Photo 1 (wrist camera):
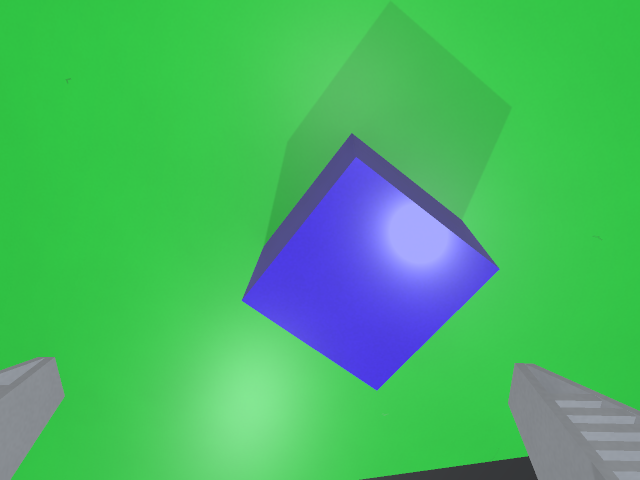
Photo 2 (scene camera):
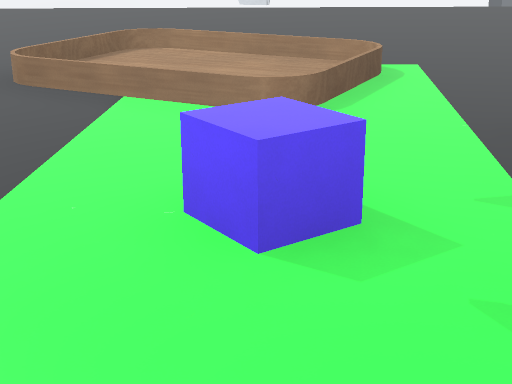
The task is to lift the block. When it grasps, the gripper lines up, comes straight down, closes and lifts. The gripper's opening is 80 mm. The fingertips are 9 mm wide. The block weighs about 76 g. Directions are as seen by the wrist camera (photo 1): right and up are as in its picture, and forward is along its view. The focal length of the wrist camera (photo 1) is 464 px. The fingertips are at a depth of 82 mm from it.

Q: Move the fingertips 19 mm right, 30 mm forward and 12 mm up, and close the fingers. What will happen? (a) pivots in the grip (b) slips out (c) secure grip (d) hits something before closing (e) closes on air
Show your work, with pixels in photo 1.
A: Open fingertips: (208, 289) and (540, 292)
Their height above the table: 45 mm
Way in: clear.
Between the pads: nothing. They close 7 mm short of it.
Answer: e

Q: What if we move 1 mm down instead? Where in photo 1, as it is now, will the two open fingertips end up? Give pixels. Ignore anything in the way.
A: (57, 381) and (508, 388)

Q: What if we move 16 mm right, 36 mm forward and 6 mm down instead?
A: (202, 359) and (517, 363)
